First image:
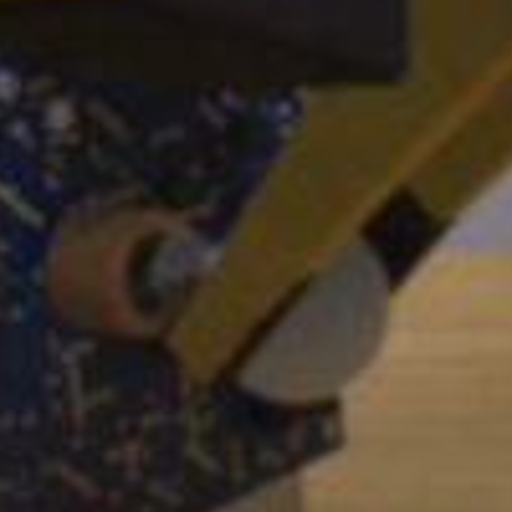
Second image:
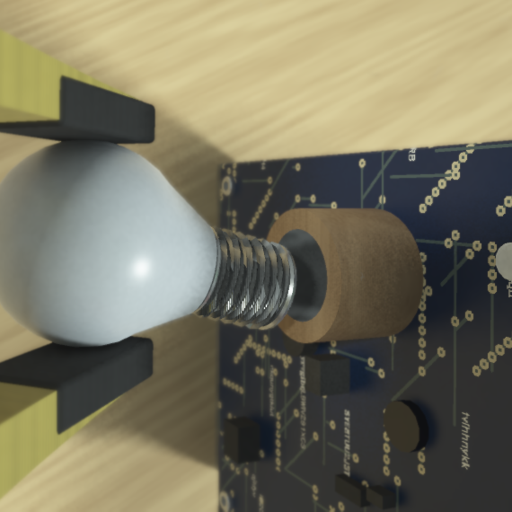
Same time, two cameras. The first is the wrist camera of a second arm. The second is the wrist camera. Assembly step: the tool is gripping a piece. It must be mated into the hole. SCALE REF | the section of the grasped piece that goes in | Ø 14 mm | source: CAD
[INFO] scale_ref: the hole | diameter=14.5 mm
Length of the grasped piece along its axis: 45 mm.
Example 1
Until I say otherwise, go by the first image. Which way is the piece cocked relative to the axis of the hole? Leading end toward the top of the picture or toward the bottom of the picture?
Up

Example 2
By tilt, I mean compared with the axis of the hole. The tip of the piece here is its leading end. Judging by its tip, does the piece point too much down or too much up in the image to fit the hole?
up

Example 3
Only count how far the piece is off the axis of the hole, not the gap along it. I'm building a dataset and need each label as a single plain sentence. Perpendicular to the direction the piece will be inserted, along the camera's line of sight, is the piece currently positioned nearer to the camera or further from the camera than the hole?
It is positioned further from the camera.

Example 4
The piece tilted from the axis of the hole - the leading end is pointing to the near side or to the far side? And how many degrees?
Far side, 13°

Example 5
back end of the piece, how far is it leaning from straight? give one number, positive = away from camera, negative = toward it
-13°
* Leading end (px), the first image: [183, 274]
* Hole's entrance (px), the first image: [155, 274]
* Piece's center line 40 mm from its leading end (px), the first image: [331, 317]
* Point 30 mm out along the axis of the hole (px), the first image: [294, 292]
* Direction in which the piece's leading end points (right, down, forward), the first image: [-0.60, -0.17, 0.78]
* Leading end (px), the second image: [271, 287]
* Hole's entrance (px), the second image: [298, 275]
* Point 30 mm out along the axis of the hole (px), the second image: [120, 282]
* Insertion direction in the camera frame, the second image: [0.94, 0.01, 0.35]
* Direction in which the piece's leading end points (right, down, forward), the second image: [0.91, 0.25, 0.33]
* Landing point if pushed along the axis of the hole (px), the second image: [298, 285]
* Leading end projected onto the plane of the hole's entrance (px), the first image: [162, 271]
